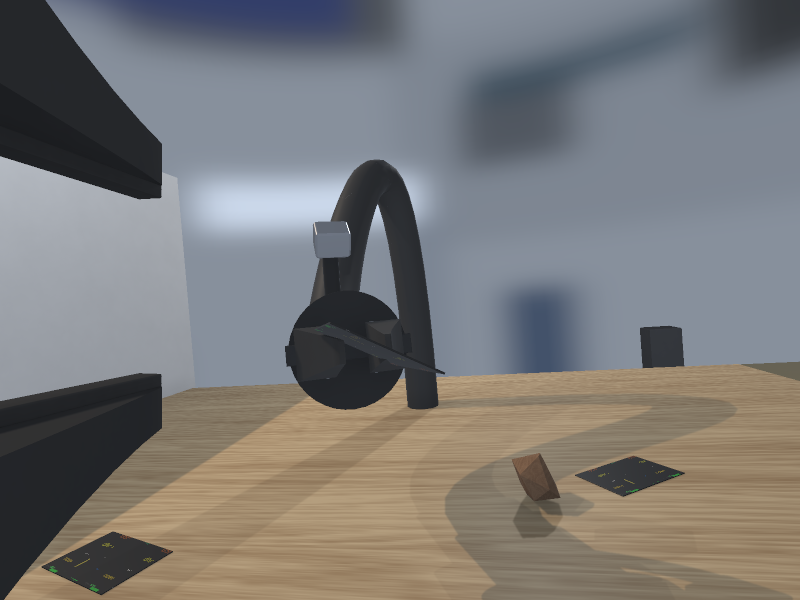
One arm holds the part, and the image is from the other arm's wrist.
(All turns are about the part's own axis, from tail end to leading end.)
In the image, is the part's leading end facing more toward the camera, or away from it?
toward
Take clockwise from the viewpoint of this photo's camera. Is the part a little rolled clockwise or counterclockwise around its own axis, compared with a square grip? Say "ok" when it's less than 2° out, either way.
clockwise
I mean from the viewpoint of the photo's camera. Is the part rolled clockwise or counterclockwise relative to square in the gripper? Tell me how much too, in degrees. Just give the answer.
29° clockwise
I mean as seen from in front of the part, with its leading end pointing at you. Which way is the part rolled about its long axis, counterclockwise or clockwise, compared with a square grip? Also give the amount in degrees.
29° clockwise
